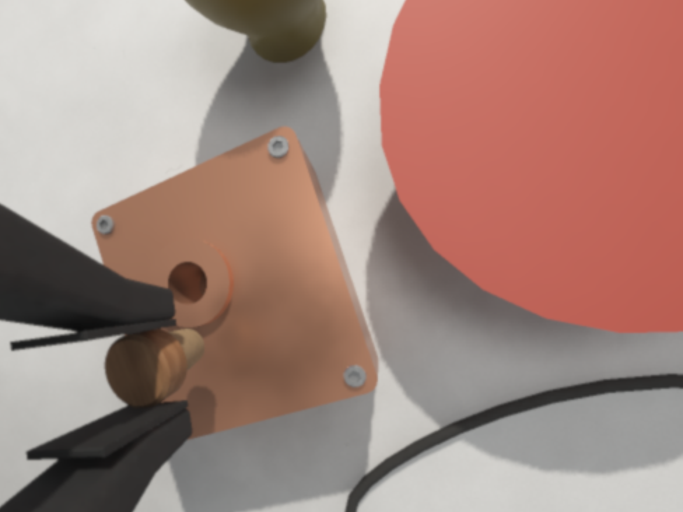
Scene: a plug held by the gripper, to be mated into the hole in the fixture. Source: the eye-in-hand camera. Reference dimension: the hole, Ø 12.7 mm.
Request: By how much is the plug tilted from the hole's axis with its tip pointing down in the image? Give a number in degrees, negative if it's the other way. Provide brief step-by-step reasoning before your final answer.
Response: Tip at (188, 345)
20 mm back along its center line: (148, 365)
If it were straight, that would be at (152, 354)
The difference has a component of 11.0 px down in the image
At about 4.45 px/mm, that's 11.0 / 4.45 = 2.5 mm
Its tail end leans asin(2.5 / 20) = 7° that way, so its tip points up in the image
=> -7
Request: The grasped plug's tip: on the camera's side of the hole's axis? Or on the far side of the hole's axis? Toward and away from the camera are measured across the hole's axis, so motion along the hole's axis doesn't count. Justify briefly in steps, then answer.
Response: Tip at (188, 345), hole at (187, 283)
Gap along the axis ≈ 12.5 mm
Pushed straight in, it lands at (205, 341)
Its miss has a component of 14.0 px towards the camera
Scale that way ≈ 3.17 px/mm
Offset = 14.0 / 3.17 = 4.4 mm
=> Camera's side
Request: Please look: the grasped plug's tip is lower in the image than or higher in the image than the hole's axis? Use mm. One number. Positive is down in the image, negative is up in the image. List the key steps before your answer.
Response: Tip at (188, 345), hole at (187, 283)
Gap along the axis ≈ 12.5 mm
Pushed straight in, it lands at (205, 341)
Its miss has a component of 59.9 px down in the image
Scale that way ≈ 3.42 px/mm
Offset = 59.9 / 3.42 = 17.5 mm
=> 17.5
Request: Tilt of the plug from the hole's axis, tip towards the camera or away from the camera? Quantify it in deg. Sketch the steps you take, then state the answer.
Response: Tip at (188, 345)
20 mm back along its center line: (148, 365)
If it were straight, that would be at (152, 354)
The difference has a component of 5.7 px away from the camera
At about 3.98 px/mm, that's 5.7 / 3.98 = 1.4 mm
Its tail end leans asin(1.4 / 20) = 4° that way, so its tip points towards the camera
=> Towards, 4°
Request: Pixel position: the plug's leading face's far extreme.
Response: (173, 346)
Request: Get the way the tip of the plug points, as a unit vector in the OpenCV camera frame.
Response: [0.36, -0.17, 0.92]
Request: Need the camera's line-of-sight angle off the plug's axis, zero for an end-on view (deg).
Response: 30°
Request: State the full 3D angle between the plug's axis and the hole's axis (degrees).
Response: 8°
